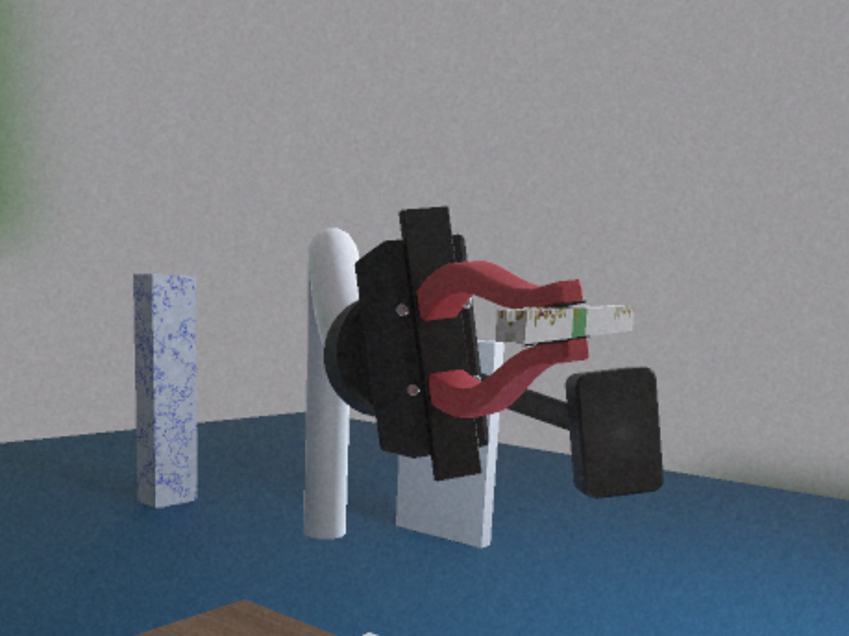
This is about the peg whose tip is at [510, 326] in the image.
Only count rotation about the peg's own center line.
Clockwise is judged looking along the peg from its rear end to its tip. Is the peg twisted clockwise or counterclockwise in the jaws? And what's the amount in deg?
10.9° counterclockwise
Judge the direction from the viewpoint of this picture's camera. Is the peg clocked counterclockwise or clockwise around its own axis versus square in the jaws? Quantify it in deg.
10.9° clockwise
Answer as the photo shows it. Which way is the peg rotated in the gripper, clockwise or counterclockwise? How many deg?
10.9° clockwise
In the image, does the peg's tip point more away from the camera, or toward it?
Toward
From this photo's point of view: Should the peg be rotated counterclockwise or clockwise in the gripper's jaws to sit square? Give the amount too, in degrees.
10.9° counterclockwise
